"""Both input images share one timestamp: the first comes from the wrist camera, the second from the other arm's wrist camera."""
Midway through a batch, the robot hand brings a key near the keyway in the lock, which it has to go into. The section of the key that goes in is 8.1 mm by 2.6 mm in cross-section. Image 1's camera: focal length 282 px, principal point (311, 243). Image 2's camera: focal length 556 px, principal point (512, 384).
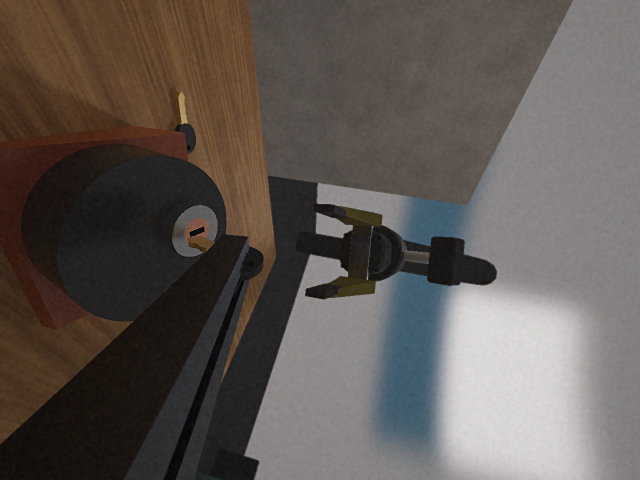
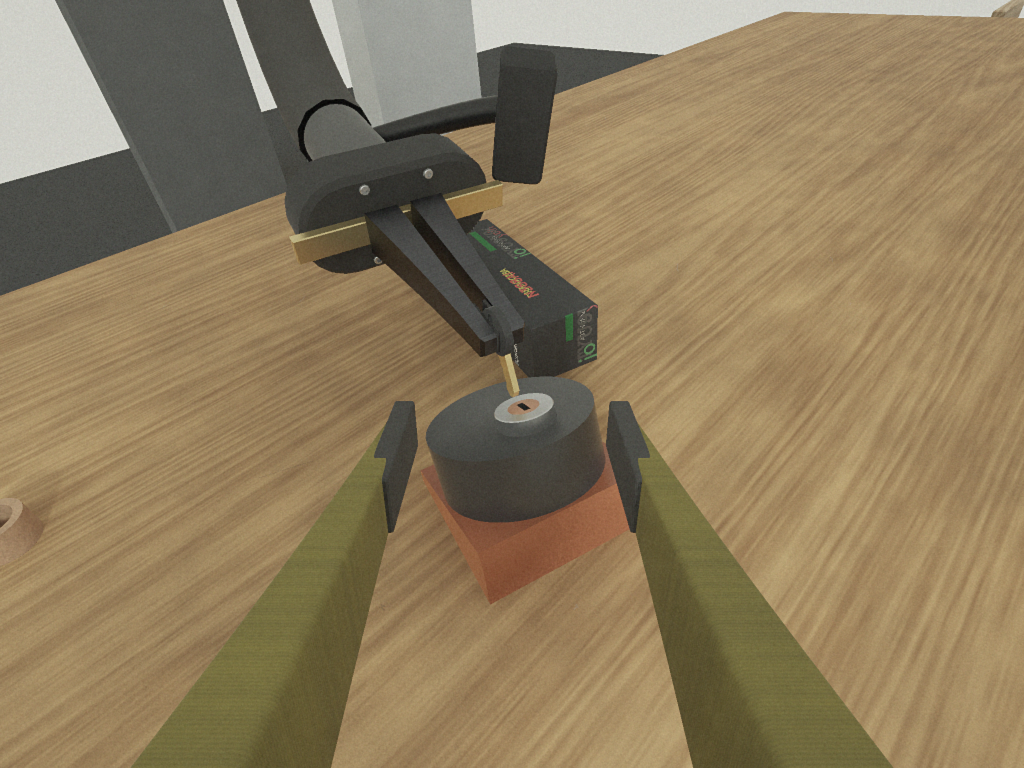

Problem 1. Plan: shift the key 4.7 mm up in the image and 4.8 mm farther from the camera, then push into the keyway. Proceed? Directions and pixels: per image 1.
Yes. It's already straight, so go ahead.
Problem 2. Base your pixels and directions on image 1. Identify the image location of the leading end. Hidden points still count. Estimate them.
(190, 239)
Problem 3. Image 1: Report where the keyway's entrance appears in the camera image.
(197, 231)
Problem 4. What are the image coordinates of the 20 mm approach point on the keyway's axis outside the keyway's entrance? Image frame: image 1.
(227, 245)
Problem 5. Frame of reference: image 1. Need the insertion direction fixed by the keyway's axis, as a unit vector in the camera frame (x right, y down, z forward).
[-0.85, -0.32, 0.42]
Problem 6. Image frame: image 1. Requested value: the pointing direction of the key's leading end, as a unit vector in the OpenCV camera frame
[-0.84, -0.32, 0.43]
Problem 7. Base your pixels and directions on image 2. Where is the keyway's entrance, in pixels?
(523, 406)
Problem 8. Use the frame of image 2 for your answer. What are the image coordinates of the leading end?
(514, 395)
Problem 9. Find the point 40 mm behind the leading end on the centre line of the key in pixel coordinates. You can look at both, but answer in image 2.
(491, 308)
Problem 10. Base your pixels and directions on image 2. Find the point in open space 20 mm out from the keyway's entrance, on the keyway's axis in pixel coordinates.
(512, 364)
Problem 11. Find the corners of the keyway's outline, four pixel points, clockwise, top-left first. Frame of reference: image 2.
(516, 405), (522, 402), (530, 408), (524, 411)
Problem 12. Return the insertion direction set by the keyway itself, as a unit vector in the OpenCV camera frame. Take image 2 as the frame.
[0.23, 0.90, 0.38]
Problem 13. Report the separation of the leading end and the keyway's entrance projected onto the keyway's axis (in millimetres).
3.4 mm
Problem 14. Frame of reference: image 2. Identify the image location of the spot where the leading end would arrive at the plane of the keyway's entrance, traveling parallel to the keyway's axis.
(516, 402)
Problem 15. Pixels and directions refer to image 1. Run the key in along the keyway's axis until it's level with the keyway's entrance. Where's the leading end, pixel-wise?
(185, 237)
